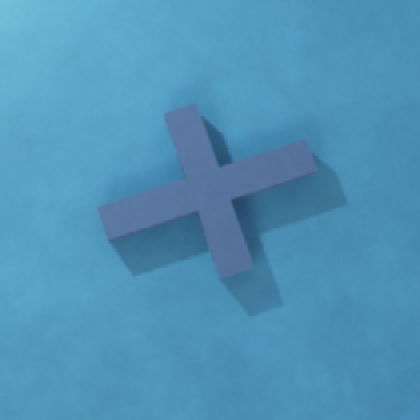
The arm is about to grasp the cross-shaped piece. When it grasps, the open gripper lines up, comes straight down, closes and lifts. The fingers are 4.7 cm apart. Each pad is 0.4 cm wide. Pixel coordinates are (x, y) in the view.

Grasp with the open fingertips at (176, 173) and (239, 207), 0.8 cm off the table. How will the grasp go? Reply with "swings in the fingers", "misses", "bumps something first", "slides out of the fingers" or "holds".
holds
